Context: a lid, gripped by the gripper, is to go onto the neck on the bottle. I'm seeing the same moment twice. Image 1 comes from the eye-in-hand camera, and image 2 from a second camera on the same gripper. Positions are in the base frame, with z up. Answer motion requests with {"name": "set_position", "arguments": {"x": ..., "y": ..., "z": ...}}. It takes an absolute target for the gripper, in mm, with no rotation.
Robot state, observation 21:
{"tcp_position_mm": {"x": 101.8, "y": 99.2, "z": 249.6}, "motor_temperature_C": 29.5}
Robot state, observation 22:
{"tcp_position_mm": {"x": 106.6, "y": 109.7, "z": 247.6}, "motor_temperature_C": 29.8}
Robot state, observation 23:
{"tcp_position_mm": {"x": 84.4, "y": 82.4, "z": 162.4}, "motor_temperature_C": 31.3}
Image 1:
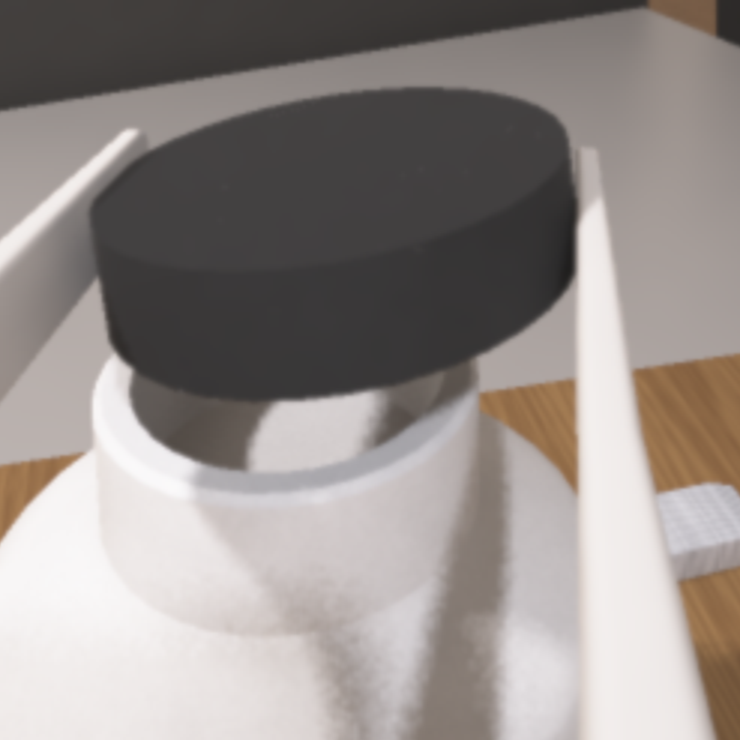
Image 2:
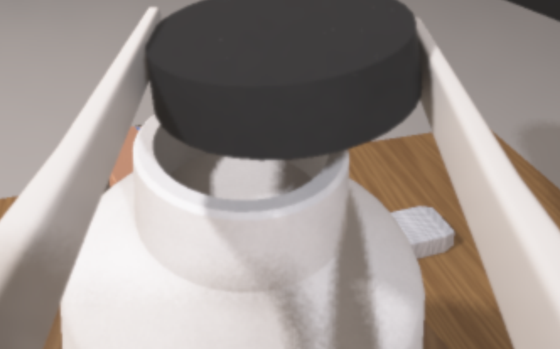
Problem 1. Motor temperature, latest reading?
31.3 C
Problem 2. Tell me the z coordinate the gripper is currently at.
162.4
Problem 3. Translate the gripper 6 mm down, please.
{"name": "set_position", "arguments": {"x": 84.4, "y": 82.4, "z": 156.4}}
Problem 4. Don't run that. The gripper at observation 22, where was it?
{"x": 106.6, "y": 109.7, "z": 247.6}
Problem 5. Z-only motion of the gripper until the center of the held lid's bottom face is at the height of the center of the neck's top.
{"name": "set_position", "arguments": {"x": 84.4, "y": 82.4, "z": 141.4}}
